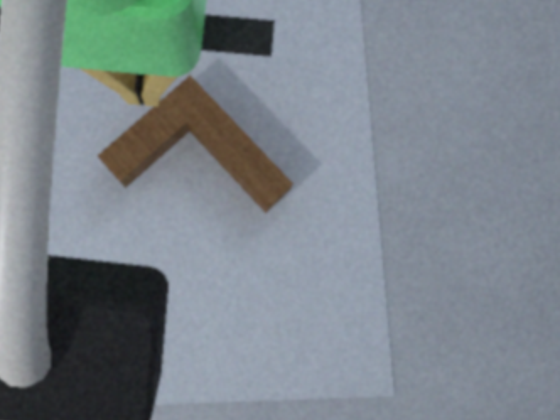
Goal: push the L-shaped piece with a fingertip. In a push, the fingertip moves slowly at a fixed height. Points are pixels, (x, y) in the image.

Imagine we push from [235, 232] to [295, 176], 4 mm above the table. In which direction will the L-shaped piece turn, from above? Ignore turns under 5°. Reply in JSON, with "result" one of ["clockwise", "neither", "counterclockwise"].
{"result": "counterclockwise"}
